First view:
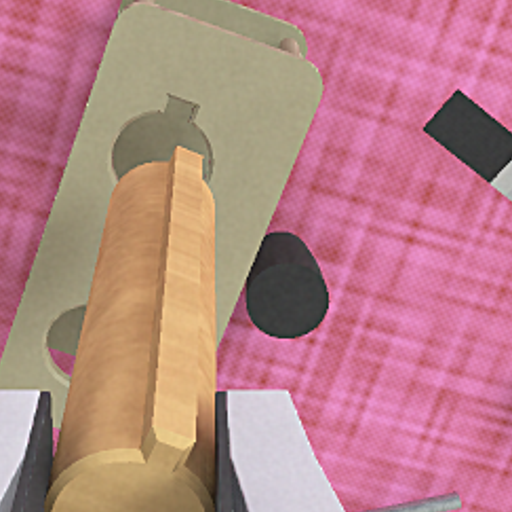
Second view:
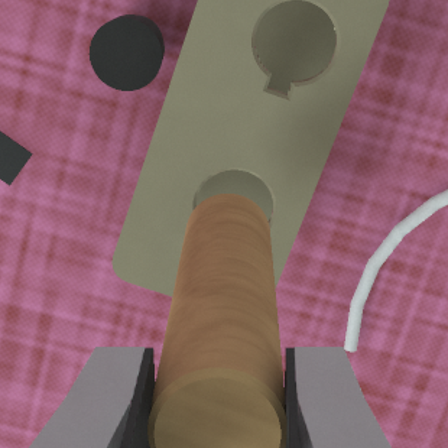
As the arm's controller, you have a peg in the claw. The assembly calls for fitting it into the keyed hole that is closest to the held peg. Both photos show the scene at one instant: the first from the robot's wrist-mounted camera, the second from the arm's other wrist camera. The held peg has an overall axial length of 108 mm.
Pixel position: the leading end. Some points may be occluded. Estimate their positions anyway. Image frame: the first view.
(162, 209)
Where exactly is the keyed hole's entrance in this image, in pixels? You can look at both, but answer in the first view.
(160, 162)
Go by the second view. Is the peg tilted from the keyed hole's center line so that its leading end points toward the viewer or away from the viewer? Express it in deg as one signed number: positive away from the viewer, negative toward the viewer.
2
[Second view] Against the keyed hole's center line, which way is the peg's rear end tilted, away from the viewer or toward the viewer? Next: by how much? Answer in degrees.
Toward, 2°
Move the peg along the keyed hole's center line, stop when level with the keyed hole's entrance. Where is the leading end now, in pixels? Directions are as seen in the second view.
(230, 202)
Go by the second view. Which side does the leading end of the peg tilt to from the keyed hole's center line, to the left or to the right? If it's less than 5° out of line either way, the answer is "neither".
neither
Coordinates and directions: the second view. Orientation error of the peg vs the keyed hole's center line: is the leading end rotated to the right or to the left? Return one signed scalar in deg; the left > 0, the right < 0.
1
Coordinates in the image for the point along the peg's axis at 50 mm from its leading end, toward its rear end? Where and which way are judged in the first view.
(150, 318)
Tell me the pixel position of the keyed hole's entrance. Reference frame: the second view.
(234, 208)
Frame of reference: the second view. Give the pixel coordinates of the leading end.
(228, 232)
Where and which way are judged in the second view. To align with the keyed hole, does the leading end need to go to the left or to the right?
Right
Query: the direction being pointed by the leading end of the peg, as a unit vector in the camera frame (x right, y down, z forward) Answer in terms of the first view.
[0.02, -0.40, 0.92]
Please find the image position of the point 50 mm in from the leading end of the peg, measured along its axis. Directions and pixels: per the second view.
(224, 301)
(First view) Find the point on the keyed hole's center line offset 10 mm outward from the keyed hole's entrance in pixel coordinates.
(158, 175)
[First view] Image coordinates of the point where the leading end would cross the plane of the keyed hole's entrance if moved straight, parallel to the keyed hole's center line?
(165, 170)
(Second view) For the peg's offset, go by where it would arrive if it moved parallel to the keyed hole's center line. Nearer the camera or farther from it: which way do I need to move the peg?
Farther from it.
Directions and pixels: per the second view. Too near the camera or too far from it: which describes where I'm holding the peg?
Too near the camera.
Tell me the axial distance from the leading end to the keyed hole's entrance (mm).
26.8 mm
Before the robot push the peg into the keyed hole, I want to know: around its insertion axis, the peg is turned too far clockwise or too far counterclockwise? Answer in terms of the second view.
Too far clockwise
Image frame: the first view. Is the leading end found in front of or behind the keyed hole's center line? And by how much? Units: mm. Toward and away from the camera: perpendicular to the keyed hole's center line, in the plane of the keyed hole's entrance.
Behind, 1.8 mm
